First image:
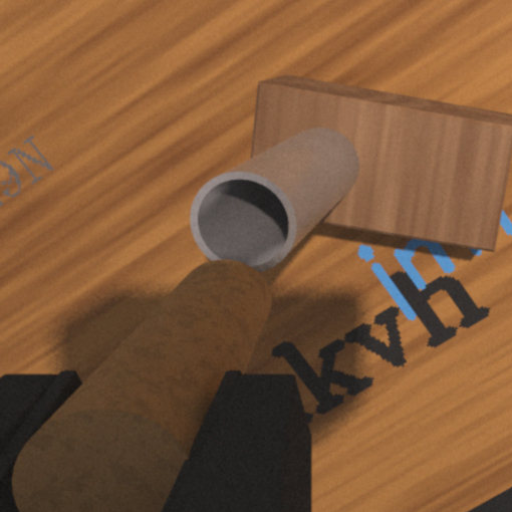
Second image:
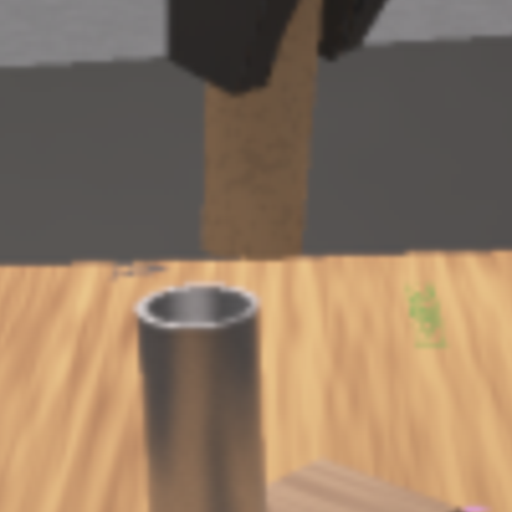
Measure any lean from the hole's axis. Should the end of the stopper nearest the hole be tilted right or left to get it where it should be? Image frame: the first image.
right
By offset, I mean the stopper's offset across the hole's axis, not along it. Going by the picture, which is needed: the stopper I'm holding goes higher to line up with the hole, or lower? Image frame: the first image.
higher
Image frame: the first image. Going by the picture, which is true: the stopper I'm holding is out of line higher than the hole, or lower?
lower
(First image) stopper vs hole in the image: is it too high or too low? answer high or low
low
